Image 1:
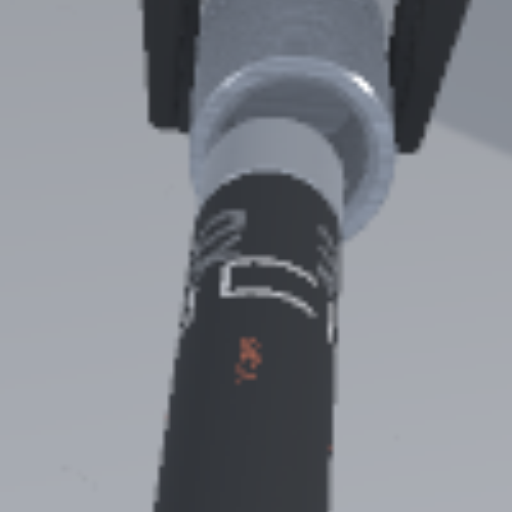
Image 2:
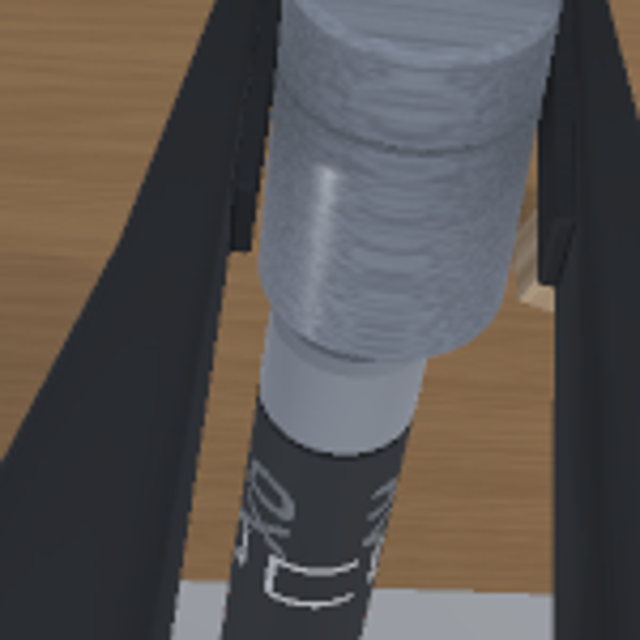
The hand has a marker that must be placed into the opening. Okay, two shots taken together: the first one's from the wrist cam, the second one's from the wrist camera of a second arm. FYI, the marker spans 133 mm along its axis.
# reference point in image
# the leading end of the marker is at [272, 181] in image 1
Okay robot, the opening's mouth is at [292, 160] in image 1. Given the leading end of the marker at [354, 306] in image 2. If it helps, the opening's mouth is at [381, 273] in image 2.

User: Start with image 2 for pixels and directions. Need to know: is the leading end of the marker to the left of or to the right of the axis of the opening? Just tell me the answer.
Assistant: Left
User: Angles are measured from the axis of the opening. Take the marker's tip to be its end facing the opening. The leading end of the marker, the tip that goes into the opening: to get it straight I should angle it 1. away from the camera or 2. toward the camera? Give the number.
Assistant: 1
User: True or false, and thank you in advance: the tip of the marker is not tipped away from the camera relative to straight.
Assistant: True
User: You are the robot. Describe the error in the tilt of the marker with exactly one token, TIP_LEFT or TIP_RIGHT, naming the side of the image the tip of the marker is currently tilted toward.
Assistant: TIP_RIGHT
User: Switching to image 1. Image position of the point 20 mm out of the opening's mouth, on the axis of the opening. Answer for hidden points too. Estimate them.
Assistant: [293, 241]
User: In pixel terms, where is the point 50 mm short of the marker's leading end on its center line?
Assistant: [249, 434]
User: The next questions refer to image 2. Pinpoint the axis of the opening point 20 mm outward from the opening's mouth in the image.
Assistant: [360, 418]
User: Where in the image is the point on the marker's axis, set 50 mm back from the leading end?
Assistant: [296, 606]
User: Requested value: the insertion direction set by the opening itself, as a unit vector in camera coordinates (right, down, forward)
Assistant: [0.11, -0.82, -0.56]
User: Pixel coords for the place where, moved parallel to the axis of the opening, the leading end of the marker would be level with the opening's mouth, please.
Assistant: [359, 268]
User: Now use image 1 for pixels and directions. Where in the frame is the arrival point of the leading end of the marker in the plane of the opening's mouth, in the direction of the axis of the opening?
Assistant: [273, 162]
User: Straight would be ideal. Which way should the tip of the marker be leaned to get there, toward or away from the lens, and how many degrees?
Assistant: Away from the lens, 3°
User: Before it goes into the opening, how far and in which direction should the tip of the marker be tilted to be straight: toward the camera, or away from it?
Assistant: 3° away from the camera
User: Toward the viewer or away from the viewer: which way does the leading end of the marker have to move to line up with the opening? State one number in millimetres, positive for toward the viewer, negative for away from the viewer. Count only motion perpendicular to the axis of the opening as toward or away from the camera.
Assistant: 0
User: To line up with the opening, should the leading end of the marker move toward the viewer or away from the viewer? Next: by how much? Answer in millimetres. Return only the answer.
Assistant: 0 mm
